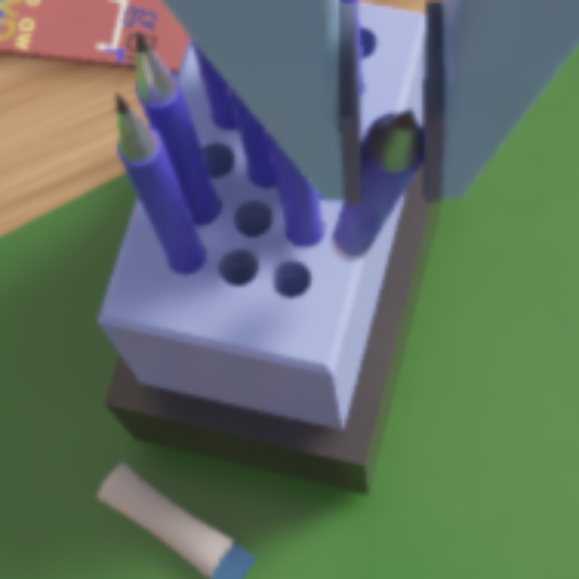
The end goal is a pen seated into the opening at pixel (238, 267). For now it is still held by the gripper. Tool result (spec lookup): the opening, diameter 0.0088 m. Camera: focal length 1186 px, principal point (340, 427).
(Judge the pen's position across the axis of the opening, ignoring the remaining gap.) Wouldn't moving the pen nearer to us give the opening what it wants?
No

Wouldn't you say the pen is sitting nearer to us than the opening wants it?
Yes

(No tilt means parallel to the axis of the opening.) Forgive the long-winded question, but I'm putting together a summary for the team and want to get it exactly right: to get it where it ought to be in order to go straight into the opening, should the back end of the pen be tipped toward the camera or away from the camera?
Away

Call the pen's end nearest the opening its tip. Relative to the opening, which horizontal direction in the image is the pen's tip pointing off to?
Left

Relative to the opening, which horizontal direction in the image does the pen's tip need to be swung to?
Right

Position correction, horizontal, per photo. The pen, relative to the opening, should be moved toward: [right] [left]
Left

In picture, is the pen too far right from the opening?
Yes

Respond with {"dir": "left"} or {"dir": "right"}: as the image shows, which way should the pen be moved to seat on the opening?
{"dir": "left"}
